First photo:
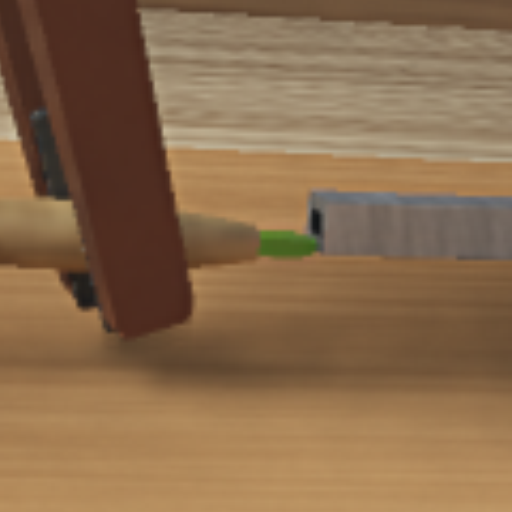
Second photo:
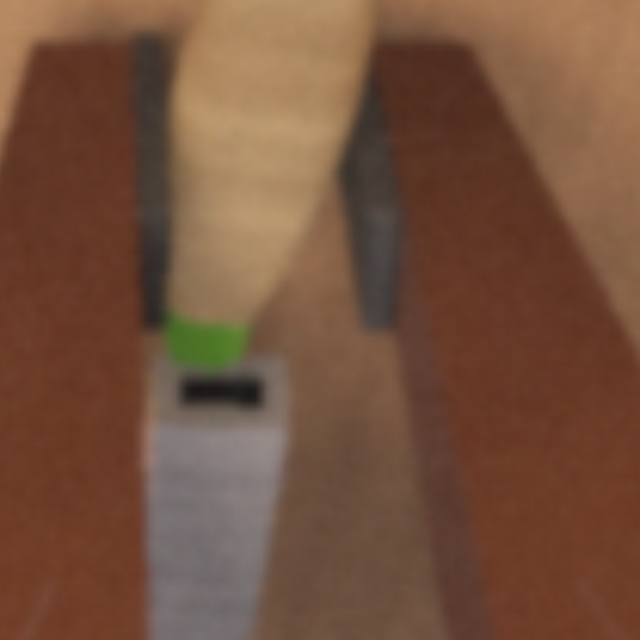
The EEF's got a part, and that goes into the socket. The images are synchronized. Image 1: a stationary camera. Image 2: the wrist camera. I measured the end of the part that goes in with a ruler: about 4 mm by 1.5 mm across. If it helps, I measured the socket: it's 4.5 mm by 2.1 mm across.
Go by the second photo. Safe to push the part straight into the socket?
Not yet. Tilt the part's back end 3.9° left, pivoting on its leading end. Turn it 2.7° counterclockwise, as seen from its back end. Shift the part 1.5 mm right and 1.6 mm toward the camera. Then slide it straight in.
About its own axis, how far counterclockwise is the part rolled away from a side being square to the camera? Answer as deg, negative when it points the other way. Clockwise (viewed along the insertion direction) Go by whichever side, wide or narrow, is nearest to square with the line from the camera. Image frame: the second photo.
10.4
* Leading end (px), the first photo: (314, 245)
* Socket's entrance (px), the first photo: (316, 222)
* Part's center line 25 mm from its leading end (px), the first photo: (16, 232)
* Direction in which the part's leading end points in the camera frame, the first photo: [0.95, 0.08, 0.29]
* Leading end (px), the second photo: (198, 360)
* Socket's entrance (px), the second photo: (221, 391)
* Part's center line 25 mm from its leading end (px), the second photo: (278, 40)
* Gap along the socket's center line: 0.2 mm
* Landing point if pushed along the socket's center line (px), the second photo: (197, 363)
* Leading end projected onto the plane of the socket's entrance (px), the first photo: (317, 245)
